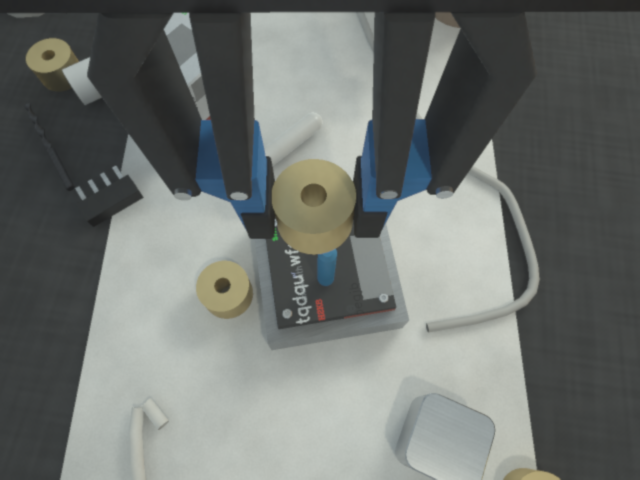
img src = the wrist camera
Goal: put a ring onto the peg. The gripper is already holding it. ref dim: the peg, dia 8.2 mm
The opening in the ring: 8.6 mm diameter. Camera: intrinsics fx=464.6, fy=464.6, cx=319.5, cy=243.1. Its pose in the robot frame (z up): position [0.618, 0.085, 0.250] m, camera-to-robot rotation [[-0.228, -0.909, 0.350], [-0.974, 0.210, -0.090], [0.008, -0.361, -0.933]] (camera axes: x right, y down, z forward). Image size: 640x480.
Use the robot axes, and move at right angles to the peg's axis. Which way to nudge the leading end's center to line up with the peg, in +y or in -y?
-y
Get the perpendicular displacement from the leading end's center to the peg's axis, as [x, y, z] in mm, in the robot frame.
[-2.3, -4.8, 0.0]
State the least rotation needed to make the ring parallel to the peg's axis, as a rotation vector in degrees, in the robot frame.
[1, -1, 0]
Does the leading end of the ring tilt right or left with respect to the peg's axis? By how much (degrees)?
right, 1°
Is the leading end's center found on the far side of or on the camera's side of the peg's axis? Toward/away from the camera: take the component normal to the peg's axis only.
far side
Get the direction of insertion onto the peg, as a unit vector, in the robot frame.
[0.00, 0.00, -1.00]
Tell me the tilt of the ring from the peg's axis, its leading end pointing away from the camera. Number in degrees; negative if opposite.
-1
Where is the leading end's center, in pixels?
[314, 219]
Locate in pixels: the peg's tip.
[327, 251]
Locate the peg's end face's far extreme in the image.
[327, 246]
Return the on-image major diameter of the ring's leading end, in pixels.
76 px
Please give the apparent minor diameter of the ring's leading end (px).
68 px
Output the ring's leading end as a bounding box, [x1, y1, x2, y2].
[276, 185, 352, 254]
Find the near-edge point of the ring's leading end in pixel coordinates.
[313, 254]
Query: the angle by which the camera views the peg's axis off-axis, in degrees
20°
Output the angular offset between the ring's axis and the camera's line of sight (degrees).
25°
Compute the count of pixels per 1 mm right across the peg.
2.4
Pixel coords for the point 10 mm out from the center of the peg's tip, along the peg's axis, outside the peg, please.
[328, 243]
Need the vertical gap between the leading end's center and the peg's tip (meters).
0.0311 m
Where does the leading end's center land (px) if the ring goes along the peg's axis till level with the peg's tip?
[315, 249]
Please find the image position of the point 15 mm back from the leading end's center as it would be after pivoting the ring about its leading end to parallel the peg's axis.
[314, 200]
